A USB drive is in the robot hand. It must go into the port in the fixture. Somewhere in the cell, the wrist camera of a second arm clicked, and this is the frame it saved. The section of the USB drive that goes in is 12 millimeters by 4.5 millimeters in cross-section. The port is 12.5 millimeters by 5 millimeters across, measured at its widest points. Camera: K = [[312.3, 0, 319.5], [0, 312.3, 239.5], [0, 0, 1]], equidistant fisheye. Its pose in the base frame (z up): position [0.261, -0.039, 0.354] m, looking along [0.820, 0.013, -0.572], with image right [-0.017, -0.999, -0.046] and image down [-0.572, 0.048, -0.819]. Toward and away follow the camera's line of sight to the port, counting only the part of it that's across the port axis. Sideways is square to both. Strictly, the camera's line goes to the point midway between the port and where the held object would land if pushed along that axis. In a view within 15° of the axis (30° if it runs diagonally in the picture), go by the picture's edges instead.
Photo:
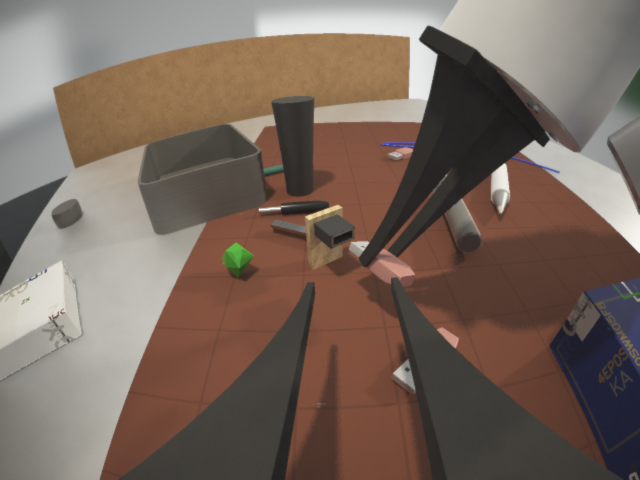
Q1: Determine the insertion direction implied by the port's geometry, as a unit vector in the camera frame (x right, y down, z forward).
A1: [-0.54, -0.46, 0.70]
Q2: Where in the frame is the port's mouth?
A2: (343, 237)
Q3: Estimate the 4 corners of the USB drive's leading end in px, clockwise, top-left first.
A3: (351, 241), (367, 241), (365, 249), (348, 249)
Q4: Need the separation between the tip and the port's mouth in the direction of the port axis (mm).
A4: 8.6 mm
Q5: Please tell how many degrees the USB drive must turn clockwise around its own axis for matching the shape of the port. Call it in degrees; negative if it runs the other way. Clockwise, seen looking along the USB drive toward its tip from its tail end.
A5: -22
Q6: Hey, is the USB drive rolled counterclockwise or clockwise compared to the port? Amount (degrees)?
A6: clockwise, 22 deg
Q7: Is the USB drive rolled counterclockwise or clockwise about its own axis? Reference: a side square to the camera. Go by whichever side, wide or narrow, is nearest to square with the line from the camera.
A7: counterclockwise
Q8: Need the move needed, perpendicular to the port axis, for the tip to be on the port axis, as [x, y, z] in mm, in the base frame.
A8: [-1.8, 2.9, 1.5]
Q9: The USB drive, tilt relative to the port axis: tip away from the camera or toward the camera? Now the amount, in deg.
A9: away, 1 deg
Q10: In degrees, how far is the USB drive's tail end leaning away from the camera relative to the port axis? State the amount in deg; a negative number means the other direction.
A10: -1
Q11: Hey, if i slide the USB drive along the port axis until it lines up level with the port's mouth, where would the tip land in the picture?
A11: (348, 237)
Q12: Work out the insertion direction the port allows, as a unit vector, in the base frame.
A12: [0.85, 0.53, 0.00]
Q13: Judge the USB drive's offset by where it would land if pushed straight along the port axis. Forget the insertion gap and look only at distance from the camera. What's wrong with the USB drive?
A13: Too far from the camera.
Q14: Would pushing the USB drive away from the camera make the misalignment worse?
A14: Yes
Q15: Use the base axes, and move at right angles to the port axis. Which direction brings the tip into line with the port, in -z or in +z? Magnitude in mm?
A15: +z, 1.5 mm
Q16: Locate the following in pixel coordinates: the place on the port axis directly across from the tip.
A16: (353, 245)
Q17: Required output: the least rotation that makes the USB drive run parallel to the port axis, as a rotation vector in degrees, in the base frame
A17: [1, -1, 0]
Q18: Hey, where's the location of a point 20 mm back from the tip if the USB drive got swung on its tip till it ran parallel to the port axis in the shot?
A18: (384, 265)
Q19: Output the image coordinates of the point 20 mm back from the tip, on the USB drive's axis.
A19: (384, 264)
